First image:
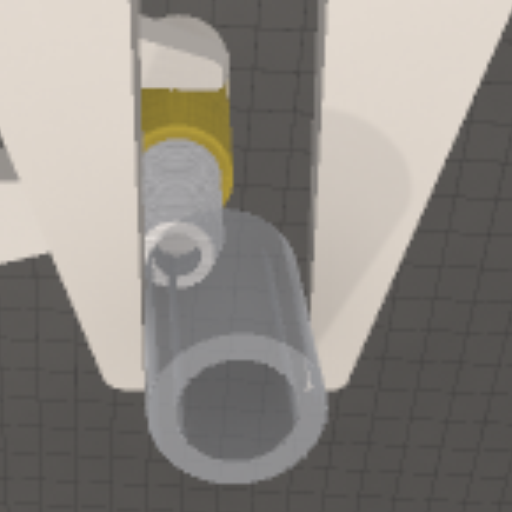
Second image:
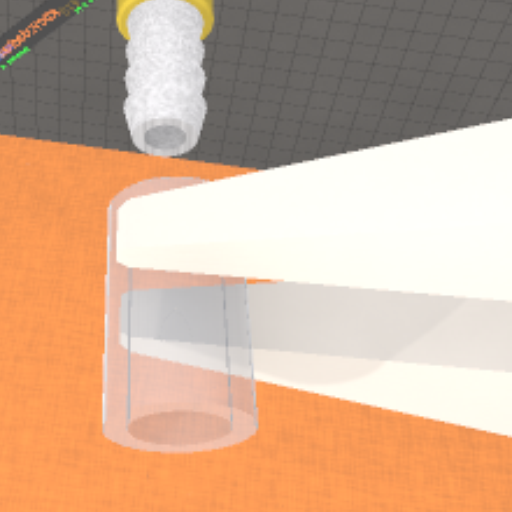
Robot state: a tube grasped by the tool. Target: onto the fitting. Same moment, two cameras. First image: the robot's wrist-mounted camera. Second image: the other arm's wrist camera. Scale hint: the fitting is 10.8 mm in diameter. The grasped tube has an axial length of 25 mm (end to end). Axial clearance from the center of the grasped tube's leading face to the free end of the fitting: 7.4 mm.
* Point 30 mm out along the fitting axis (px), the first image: (174, 408)
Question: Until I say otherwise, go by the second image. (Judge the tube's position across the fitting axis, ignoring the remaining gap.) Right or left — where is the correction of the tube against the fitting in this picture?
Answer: Left
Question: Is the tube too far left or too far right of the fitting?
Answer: right
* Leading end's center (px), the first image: (220, 278)
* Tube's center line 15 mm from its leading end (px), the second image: (177, 329)
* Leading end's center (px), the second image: (174, 209)
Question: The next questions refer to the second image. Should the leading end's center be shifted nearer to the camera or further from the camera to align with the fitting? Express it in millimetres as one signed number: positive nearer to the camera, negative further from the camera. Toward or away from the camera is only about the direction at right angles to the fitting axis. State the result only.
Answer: 4.7
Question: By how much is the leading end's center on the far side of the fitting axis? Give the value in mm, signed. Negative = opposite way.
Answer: 4.7
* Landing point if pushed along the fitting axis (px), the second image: (174, 158)
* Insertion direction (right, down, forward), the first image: [0.00, -0.56, 0.83]
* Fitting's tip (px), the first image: (176, 255)
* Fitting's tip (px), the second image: (165, 137)
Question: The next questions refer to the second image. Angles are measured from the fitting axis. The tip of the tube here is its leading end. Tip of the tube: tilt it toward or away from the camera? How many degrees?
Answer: Away, 2°
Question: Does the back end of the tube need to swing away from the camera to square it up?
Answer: No
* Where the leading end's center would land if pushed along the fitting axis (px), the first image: (218, 245)
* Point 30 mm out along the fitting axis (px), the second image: (165, 378)
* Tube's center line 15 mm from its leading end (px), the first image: (229, 351)
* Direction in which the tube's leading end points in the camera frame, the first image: [-0.04, -0.55, 0.84]
